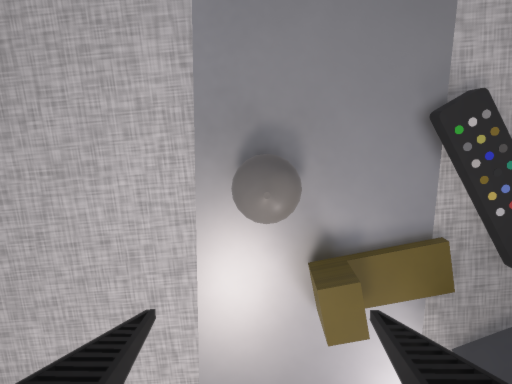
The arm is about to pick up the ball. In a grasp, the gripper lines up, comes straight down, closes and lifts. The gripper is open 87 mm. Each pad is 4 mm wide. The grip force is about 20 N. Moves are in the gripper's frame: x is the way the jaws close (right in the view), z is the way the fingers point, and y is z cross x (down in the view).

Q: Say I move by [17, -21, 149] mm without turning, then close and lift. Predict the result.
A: It's held firmly, and lifts cleanly.
